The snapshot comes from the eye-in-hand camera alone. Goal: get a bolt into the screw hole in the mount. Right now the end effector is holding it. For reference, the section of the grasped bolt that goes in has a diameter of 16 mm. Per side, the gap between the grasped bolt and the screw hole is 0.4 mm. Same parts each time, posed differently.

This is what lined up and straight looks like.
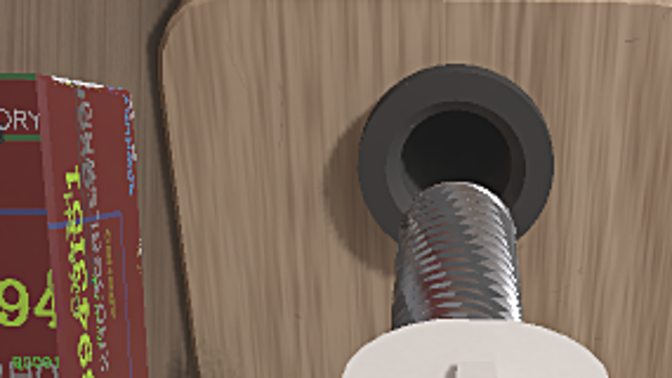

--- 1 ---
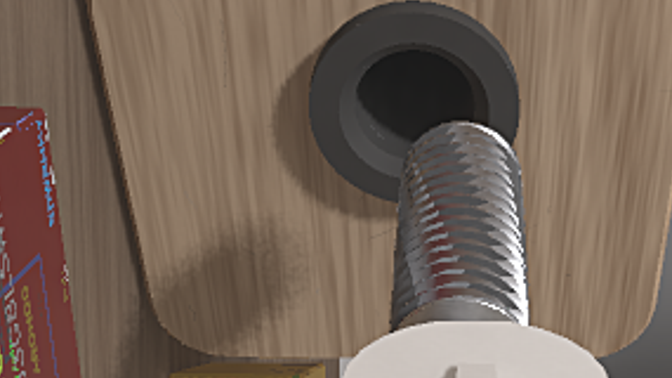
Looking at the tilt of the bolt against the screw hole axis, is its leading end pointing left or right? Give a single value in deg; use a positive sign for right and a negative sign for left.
0.5
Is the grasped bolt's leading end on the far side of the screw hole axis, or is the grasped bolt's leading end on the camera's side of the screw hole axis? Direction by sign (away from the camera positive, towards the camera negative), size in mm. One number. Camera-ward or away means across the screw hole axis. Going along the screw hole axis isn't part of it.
-0.2
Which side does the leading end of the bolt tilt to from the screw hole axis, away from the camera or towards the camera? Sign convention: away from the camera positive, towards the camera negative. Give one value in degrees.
4.6
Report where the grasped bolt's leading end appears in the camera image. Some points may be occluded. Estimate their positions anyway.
x=460, y=175

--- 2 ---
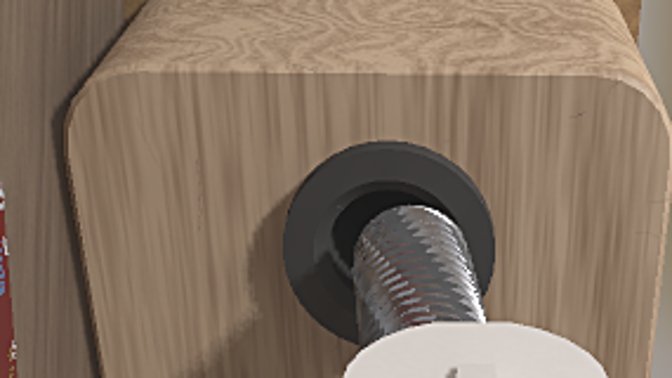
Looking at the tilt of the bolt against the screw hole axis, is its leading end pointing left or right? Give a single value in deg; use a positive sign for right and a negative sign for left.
-5.3
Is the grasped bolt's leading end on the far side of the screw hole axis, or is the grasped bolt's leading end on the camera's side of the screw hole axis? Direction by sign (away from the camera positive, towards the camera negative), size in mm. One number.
-0.3
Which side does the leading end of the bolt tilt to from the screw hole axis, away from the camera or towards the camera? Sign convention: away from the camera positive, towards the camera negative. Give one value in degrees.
0.6
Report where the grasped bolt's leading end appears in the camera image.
x=409, y=258

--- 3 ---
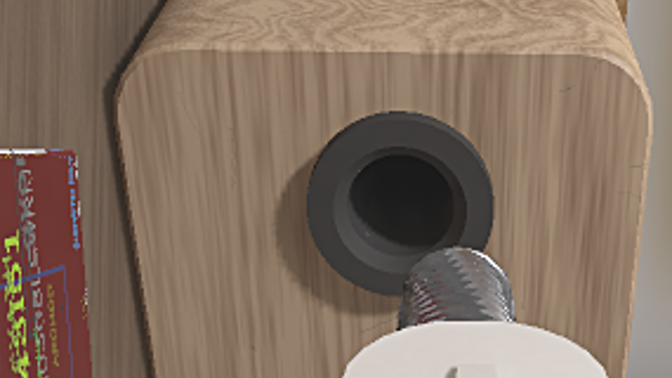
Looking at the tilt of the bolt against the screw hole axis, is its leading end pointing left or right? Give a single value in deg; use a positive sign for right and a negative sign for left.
0.3
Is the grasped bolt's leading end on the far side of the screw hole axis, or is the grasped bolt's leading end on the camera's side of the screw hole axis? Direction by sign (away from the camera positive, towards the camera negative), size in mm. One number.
0.6
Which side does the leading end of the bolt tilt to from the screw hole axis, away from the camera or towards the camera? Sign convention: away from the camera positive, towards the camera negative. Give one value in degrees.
7.4
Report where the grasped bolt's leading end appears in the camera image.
x=456, y=300

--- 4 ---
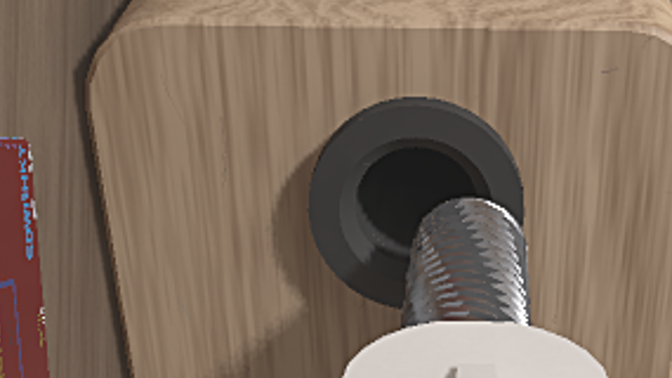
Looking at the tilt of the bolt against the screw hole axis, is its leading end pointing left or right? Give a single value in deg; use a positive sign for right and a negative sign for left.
1.6
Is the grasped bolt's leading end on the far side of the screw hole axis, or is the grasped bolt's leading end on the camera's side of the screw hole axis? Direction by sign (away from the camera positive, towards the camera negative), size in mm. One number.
4.4
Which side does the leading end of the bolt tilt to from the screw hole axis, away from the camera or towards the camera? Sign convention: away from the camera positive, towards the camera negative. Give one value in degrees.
1.7
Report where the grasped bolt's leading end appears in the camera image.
x=468, y=250
